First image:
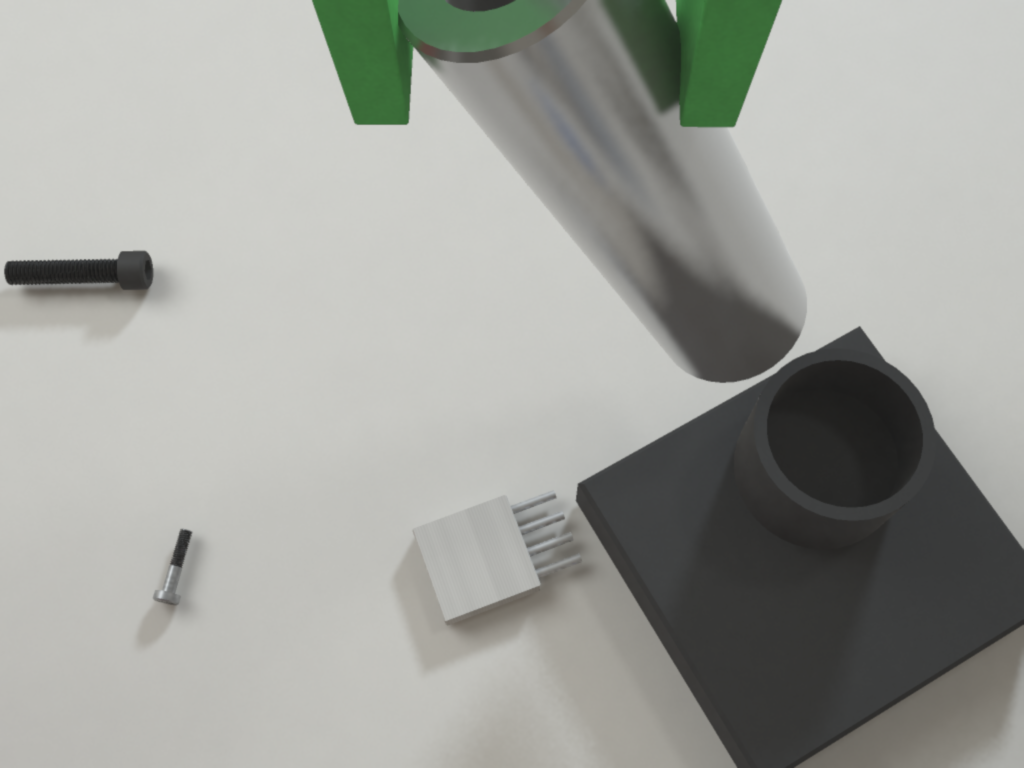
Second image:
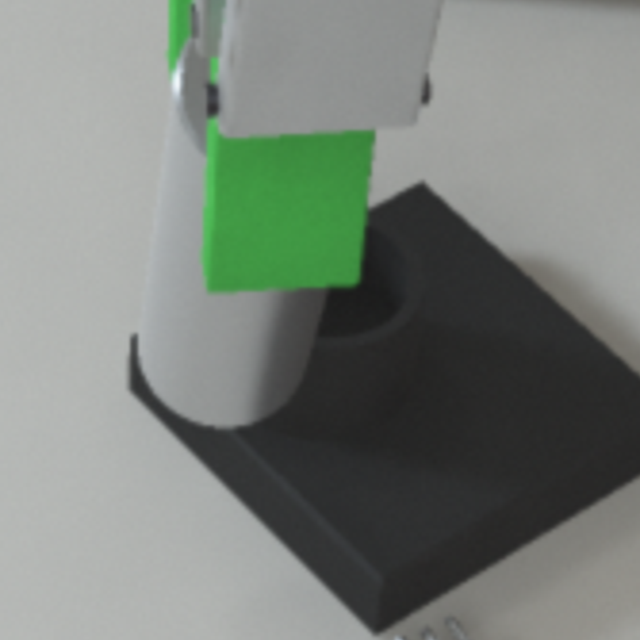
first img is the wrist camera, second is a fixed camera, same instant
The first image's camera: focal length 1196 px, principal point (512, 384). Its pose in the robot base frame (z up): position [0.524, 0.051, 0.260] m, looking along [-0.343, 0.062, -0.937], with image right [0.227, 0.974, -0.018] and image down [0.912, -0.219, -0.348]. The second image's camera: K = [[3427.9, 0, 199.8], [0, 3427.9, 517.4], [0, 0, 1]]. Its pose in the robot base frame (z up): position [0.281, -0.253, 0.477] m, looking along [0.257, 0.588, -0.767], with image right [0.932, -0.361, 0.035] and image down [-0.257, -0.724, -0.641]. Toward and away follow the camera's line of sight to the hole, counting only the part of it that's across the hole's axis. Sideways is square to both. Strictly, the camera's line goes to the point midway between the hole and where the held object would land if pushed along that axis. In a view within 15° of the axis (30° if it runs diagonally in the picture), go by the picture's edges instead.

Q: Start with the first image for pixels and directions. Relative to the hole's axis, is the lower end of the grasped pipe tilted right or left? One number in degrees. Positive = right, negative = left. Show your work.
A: Lower end at (730, 311)
50 mm back along its center line: (650, 187)
If it were straight, that would be at (780, 179)
The difference has a component of 111.4 px left
At about 6.42 px/mm, that's 111.4 / 6.42 = 17.4 mm
Its upper end leans asin(17.4 / 50) = 20° that way, so its lower end points right
Answer: +20
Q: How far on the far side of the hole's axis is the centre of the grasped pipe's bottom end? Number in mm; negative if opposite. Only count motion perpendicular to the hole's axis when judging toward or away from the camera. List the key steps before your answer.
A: The first image: lower end at (730, 311), hole at (844, 432)
The second image: lower end at (223, 345), hole at (327, 275)
Let g be the gap along the axis, d the offset away from the first image's camera, and s the offset to the right in the first image
s ≈ -29.7 mm
In the first image it looks 5.7 mm out along the axis: 0.39 g + 0.91 d + 0.15 s = 5.7
In the second image it looks -13.4 mm out along the axis: 0.7 g + 0.22 d + 0.68 s = -13.4
Solving: g = 7.2 mm, d = 8.1 mm
Answer: +8.1
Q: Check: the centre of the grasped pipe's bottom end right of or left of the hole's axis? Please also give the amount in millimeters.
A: 29.7 mm left
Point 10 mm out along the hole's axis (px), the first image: (857, 415)
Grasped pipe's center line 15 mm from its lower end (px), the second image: (229, 315)
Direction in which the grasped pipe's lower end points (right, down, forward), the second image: [-0.06, 0.29, 0.95]
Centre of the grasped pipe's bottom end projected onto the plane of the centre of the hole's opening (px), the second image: (221, 375)
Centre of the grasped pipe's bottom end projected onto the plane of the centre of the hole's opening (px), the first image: (725, 327)
